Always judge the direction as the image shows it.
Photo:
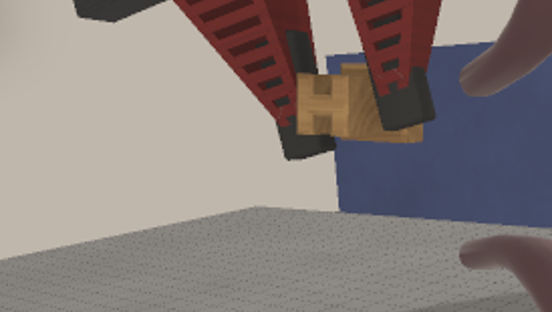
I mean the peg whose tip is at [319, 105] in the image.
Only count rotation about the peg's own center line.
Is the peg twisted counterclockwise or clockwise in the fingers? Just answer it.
clockwise
